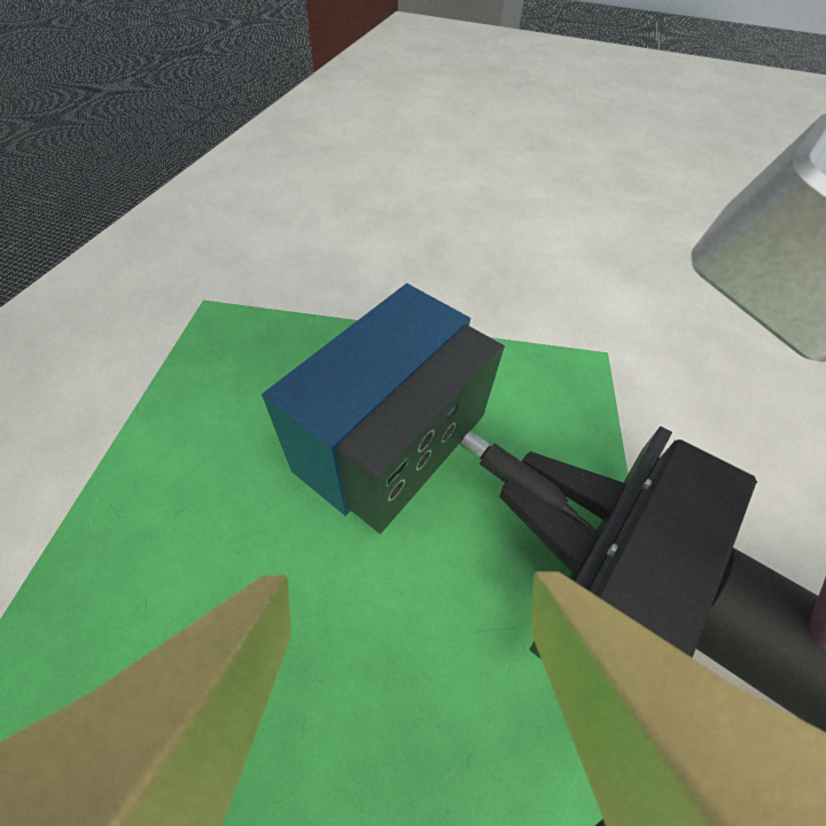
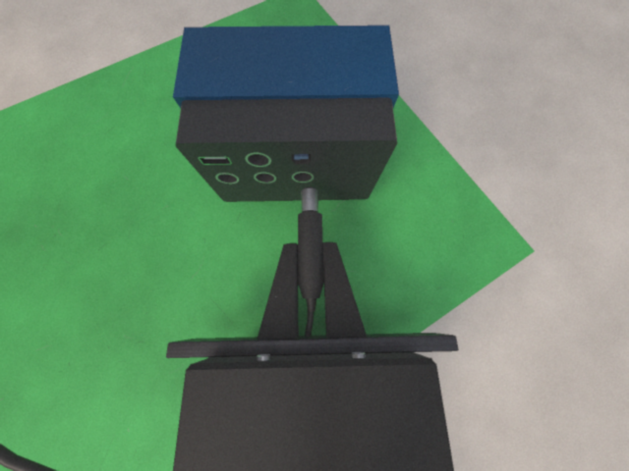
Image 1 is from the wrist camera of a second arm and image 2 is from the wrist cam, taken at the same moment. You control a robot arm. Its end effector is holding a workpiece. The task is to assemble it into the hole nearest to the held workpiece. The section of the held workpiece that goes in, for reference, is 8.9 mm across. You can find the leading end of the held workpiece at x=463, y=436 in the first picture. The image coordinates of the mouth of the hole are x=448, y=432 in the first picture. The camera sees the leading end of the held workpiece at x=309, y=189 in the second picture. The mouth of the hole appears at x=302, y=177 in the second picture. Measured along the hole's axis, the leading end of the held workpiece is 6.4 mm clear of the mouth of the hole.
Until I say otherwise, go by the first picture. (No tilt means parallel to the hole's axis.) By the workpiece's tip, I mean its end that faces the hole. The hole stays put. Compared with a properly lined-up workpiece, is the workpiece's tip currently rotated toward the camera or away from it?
The tip is rotated 3° toward the camera.
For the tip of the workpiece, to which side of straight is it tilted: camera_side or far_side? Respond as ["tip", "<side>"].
["tip", "camera_side"]
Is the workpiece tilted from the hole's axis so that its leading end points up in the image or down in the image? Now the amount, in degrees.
2° up
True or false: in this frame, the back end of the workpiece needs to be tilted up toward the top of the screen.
True
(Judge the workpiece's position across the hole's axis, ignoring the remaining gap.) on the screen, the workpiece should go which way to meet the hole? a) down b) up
a
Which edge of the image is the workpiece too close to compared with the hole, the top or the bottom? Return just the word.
top
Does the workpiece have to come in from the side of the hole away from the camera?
Yes
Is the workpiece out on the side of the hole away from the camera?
Yes
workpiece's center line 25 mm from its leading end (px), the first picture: x=506, y=467
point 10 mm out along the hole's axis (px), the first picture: x=465, y=444
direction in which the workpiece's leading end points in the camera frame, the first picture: [-0.78, -0.56, 0.29]
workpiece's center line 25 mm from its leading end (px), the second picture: x=310, y=236
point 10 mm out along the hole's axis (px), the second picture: x=302, y=194
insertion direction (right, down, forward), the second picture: [-0.02, -0.96, 0.27]
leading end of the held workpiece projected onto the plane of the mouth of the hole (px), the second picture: x=309, y=178
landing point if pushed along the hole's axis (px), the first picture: x=452, y=429
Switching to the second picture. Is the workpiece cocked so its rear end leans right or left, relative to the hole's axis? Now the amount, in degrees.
0°
